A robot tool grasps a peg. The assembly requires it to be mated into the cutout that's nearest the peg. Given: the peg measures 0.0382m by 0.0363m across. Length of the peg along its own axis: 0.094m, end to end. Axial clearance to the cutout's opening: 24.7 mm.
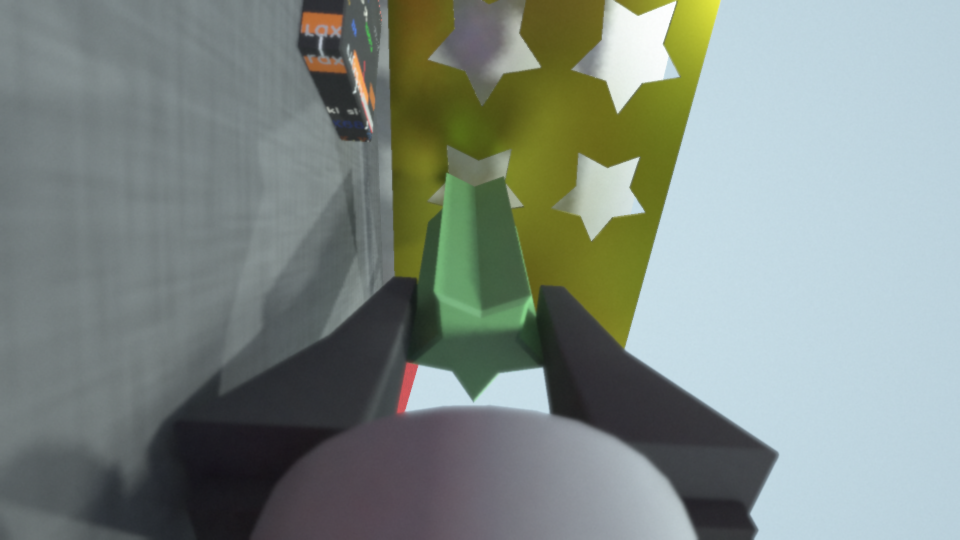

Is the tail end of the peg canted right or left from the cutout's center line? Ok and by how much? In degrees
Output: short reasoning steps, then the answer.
Tip at (473, 210)
50 mm back along its center line: (475, 266)
If it were straight, that would be at (475, 266)
The difference has a component of 0.4 px left
At about 2.96 px/mm, that's 0.4 / 2.96 = 0.1 mm
Its tail end leans asin(0.1 / 50) = 0° that way
Answer: 0°
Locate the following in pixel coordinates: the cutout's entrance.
(476, 189)
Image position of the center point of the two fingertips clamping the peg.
(477, 297)
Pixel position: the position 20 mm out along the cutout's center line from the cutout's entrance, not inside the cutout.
(477, 205)
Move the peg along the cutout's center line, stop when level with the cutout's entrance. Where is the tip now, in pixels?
(472, 190)
